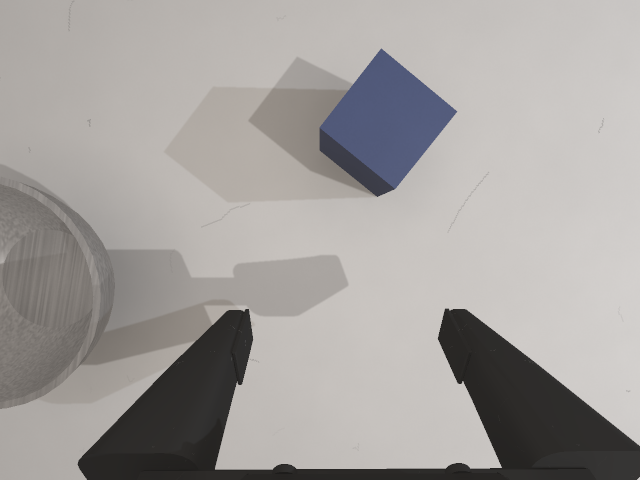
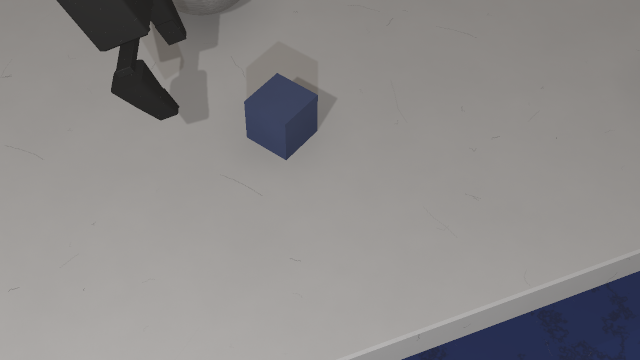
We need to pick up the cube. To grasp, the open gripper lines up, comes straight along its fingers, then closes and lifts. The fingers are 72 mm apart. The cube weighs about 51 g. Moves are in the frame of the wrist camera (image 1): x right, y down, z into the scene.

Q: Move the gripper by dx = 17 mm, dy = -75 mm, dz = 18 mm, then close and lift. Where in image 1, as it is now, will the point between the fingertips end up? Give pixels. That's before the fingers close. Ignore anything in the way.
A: [382, 142]

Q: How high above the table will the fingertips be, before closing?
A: 24 mm

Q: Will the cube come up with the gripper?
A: Yes.
